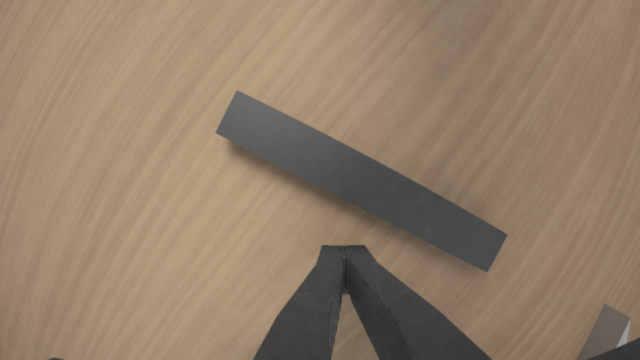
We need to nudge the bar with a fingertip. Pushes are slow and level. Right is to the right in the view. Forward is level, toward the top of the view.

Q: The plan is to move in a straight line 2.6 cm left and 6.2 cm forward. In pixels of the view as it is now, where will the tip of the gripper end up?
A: (286, 133)

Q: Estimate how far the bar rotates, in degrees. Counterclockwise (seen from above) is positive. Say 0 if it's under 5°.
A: -17
